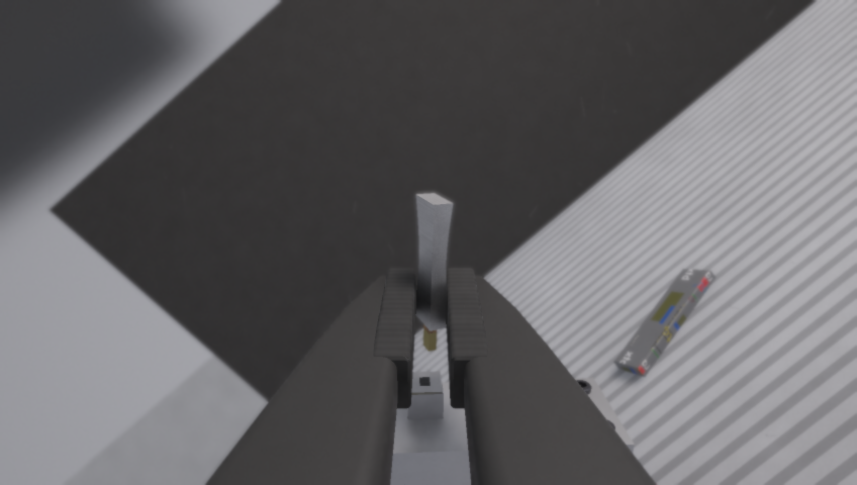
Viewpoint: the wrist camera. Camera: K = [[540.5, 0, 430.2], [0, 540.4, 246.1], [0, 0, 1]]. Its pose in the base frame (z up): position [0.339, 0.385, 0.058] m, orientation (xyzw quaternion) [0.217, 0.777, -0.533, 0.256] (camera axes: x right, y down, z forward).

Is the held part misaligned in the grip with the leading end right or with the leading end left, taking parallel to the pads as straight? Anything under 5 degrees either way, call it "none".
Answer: none
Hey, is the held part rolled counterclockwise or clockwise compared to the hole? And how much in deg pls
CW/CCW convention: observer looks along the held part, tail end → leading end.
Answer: Hard to tell from this view: somewhere between 6 degrees clockwise and 24 degrees counterclockwise. A closer look or another angle would help.
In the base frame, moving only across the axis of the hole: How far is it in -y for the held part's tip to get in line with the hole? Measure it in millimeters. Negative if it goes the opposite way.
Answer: -0.2
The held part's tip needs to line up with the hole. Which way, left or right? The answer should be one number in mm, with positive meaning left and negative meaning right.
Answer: 1.2
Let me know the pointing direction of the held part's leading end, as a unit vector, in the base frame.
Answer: [0.65, 0.02, -0.76]
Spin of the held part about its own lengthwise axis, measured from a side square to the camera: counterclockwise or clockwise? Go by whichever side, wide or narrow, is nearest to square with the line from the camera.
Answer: counterclockwise
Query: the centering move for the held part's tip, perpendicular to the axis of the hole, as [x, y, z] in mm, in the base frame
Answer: [0.9, 0.2, 0.8]
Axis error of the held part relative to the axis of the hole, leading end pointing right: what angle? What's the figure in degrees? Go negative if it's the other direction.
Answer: -1
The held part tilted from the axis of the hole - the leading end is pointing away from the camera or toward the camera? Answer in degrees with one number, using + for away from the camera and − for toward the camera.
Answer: -1
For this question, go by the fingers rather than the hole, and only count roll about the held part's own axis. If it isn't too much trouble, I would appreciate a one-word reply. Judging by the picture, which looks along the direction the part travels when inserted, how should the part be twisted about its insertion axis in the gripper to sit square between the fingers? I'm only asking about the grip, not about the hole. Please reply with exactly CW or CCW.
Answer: CW
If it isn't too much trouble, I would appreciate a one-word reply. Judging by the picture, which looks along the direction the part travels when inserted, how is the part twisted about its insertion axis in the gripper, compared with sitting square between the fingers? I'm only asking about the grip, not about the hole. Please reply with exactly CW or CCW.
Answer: CCW
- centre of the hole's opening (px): (424, 381)
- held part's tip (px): (429, 347)
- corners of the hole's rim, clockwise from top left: (419, 377), (429, 376), (430, 385), (419, 386)
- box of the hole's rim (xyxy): [419, 376, 430, 386]
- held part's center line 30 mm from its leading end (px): (432, 234)
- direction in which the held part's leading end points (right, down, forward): [-0.03, 0.95, 0.32]
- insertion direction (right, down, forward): [-0.01, 0.94, 0.34]
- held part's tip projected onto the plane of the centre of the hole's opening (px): (429, 380)
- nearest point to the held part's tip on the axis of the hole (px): (425, 348)
